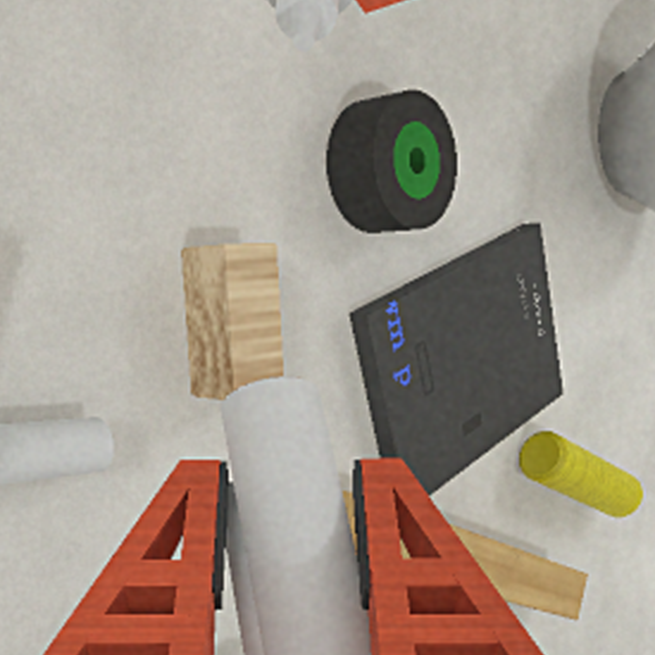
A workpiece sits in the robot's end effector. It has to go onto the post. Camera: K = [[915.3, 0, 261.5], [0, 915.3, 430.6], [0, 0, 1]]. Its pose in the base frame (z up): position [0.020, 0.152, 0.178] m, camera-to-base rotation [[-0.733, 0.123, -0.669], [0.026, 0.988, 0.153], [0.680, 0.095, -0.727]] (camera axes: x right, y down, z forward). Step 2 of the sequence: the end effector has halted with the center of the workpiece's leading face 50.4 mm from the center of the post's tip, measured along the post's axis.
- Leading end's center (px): [269, 399]
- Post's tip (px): [303, 41]
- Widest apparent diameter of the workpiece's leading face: 100 px
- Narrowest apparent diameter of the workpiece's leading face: 42 px
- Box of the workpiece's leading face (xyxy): [220, 375, 318, 421]
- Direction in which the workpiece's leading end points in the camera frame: [-0.18, -0.90, 0.39]
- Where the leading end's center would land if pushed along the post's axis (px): [294, 136]
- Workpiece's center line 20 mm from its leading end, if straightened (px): [256, 542]
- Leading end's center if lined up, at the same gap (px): [277, 314]

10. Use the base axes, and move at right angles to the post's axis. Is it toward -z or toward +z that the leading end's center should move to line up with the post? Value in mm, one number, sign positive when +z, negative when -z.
9.6

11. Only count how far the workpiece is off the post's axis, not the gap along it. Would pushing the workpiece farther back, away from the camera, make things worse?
Yes

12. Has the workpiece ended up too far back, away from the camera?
Yes

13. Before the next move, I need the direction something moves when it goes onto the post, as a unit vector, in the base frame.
[-0.53, -0.73, -0.42]

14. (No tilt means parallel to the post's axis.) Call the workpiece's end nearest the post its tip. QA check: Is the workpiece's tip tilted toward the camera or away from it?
The tip is tilted 9.6° toward the camera.

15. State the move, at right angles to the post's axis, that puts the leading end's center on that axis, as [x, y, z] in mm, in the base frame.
[7.5, -10.9, 9.6]

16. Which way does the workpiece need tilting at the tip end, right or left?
Right

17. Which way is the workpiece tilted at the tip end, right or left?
Left
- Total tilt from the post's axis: 17.9°
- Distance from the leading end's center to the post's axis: 16.4 mm
